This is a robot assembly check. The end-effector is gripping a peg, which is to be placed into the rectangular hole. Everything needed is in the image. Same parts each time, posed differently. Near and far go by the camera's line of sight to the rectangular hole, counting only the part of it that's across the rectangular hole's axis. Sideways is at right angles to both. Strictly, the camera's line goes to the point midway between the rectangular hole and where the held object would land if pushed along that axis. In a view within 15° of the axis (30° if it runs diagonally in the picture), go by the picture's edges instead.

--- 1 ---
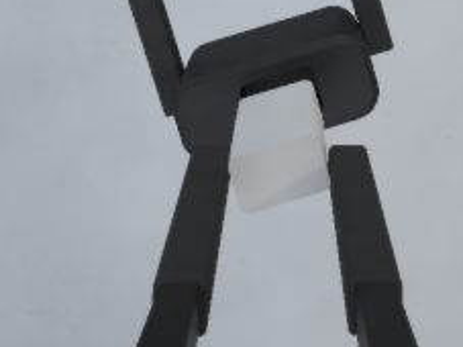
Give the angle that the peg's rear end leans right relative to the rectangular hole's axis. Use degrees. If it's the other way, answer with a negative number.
0
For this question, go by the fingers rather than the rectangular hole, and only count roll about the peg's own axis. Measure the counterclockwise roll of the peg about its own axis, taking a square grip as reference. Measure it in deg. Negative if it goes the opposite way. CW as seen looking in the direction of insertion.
+17
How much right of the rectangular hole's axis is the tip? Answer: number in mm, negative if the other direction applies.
-0.1
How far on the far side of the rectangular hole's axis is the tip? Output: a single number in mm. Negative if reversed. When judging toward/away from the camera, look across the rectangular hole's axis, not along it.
+0.1
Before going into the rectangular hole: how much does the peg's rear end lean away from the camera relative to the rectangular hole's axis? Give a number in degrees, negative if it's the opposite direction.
0
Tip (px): [280, 112]

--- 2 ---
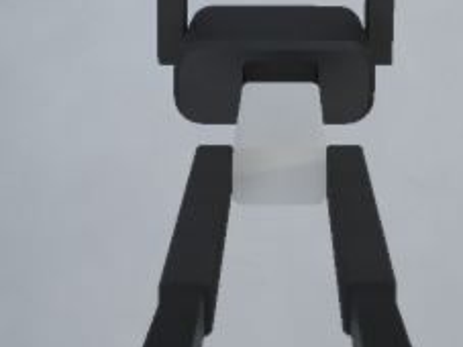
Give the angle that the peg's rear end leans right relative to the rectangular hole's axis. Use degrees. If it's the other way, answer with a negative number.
0
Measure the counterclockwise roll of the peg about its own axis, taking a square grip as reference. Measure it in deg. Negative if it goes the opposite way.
0
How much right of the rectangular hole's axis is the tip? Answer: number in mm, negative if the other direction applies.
+0.1
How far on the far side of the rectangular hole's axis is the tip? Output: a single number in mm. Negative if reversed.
+0.3
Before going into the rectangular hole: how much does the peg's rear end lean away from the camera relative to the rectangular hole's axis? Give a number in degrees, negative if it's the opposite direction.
0
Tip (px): [280, 106]

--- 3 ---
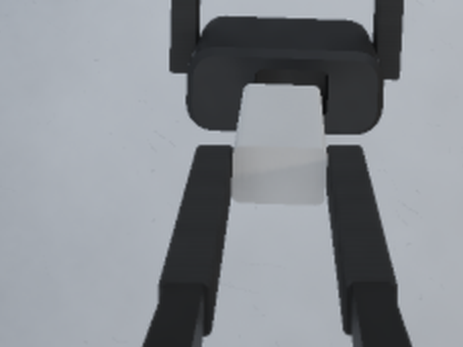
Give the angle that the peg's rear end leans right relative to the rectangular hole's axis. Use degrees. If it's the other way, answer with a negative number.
0
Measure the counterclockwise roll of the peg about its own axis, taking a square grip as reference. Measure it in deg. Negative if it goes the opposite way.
-2
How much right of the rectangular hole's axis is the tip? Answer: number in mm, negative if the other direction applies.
-2.6
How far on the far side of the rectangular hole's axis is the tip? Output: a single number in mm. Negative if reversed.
-2.3
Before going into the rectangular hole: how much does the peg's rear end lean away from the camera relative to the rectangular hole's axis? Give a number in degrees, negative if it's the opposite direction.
+1
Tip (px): [281, 108]

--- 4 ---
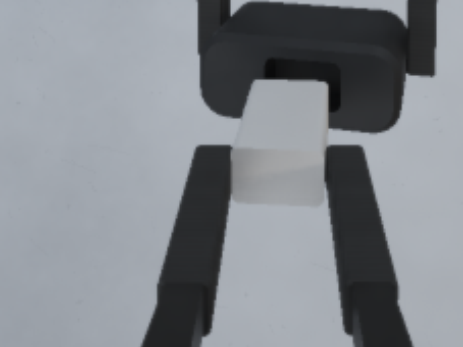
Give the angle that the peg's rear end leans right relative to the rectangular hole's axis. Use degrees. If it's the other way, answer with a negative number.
+8
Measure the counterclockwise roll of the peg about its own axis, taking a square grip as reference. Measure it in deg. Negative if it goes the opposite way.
+1
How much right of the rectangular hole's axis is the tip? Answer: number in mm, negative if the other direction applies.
-0.6
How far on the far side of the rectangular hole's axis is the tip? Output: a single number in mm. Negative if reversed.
+2.2
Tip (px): [290, 103]

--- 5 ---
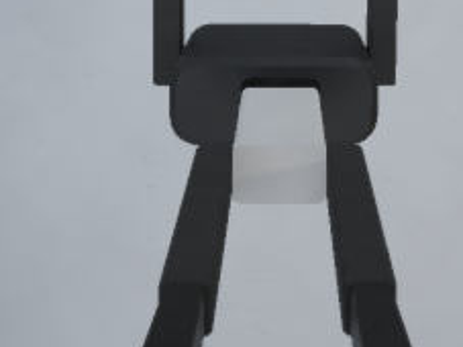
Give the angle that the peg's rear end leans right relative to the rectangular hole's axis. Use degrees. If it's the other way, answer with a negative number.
0
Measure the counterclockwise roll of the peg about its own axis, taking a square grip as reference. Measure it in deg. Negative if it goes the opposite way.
0
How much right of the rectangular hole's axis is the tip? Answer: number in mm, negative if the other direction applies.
0.0
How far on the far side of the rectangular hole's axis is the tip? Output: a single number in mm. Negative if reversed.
0.0
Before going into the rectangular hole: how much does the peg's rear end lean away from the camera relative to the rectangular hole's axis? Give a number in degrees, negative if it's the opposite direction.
0
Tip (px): [280, 111]

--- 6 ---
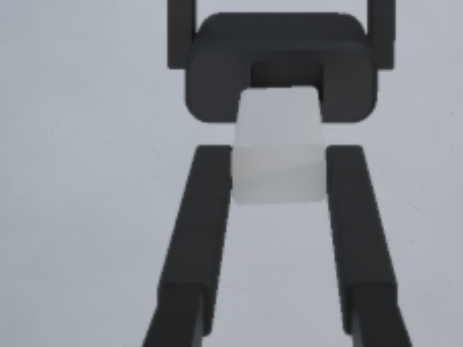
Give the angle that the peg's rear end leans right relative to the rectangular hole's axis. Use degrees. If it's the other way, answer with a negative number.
0
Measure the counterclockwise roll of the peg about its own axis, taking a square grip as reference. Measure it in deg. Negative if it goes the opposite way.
+3
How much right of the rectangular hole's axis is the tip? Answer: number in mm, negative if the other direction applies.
-1.9
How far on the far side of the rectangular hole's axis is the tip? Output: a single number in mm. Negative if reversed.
-0.1
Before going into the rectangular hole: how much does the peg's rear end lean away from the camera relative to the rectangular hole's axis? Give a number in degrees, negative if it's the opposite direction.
0
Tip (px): [279, 111]

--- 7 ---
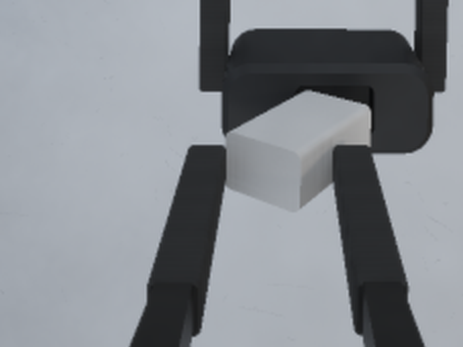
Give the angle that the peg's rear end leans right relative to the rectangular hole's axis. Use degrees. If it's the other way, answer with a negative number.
-33
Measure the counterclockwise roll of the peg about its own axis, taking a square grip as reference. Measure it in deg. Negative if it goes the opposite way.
-1
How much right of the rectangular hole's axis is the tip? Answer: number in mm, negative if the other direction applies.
-0.3
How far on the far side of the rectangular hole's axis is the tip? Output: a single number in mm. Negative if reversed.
+0.3
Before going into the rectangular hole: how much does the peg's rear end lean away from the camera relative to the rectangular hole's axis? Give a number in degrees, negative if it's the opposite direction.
-9
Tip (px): [335, 122]
